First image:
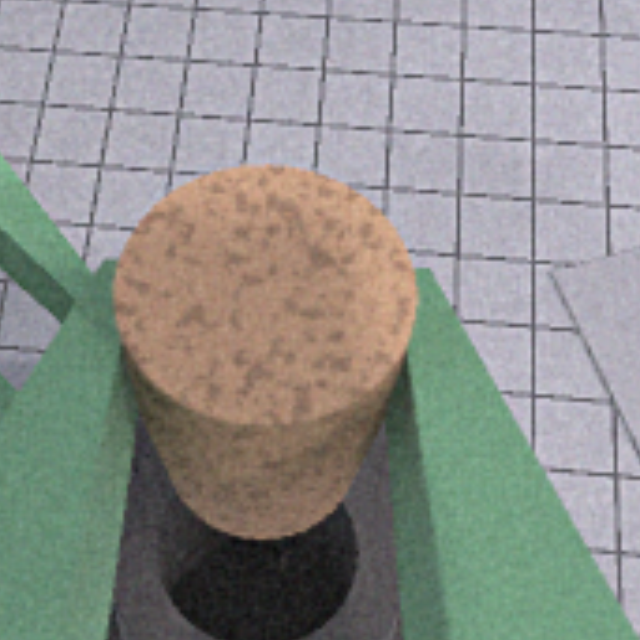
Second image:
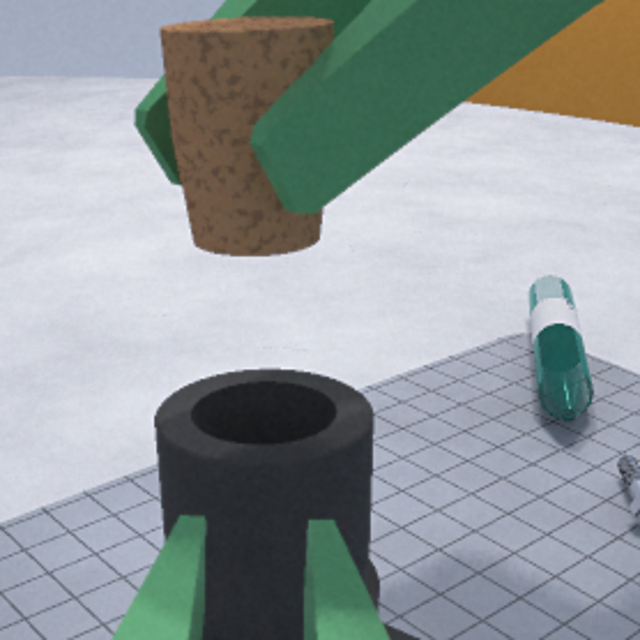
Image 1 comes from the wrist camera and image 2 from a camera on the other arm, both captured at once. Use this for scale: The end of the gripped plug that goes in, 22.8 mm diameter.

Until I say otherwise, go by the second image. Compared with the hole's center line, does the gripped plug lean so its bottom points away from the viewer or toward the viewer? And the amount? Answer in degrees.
0°
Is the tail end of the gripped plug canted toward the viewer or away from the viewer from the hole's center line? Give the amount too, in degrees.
0°
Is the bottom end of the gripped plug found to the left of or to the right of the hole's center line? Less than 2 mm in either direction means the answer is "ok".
ok
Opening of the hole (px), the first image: (256, 548)
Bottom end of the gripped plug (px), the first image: (261, 448)
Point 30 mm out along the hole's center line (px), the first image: (260, 442)
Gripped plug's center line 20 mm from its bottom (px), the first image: (263, 355)
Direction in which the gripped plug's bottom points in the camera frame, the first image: [0.05, 0.51, 0.86]
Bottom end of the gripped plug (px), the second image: (256, 237)
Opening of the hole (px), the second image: (263, 411)
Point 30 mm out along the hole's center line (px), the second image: (257, 226)
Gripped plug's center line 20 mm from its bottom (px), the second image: (250, 104)
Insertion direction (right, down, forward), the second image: [0.06, 0.85, 0.52]
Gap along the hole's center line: 28.3 mm
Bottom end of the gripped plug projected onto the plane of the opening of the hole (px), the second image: (262, 411)
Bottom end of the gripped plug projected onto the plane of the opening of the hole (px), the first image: (257, 547)
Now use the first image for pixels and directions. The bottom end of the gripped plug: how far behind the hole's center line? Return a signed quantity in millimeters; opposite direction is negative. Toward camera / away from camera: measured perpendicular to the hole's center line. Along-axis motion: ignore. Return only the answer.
0.1
